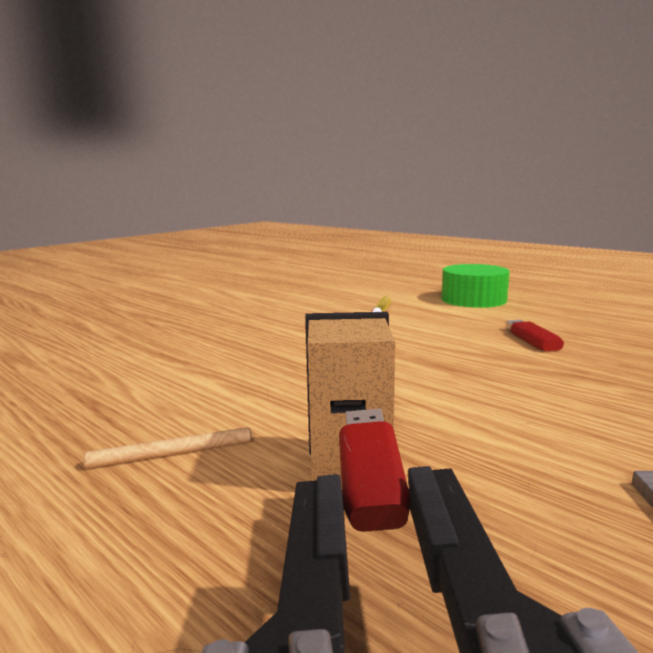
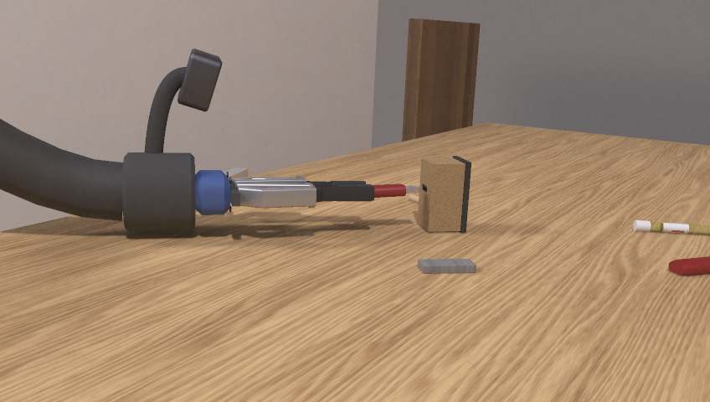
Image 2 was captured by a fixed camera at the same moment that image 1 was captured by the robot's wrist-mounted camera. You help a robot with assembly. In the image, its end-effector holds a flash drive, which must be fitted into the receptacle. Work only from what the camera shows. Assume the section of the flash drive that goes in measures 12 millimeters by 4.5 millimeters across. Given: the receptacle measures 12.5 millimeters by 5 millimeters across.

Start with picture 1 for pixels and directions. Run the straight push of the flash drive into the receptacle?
No. Tilt the flash drive's back end 3° toward the viewer, pivoting on its tip. Twist it 4° clockwise, as seen from its back end. Shift the flash drive 0.005 m to the left. Then slide it straight in.
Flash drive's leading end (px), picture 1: [363, 415]
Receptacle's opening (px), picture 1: [348, 406]
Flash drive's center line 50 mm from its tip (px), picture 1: [378, 515]
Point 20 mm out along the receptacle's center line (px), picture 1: [351, 434]
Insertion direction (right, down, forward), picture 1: [-0.02, -0.29, 0.96]
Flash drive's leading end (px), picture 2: [417, 189]
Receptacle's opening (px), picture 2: [424, 188]
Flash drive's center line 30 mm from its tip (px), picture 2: [382, 190]
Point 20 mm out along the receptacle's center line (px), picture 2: [401, 188]
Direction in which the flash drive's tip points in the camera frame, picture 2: [0.98, -0.05, 0.21]
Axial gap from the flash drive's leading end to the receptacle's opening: 0.008 m
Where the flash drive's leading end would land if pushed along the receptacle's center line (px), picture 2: [426, 189]
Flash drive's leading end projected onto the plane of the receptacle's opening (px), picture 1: [361, 405]
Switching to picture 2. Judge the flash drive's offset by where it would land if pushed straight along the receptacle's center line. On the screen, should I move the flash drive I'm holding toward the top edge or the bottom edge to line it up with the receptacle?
top
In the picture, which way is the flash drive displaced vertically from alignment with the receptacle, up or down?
Down
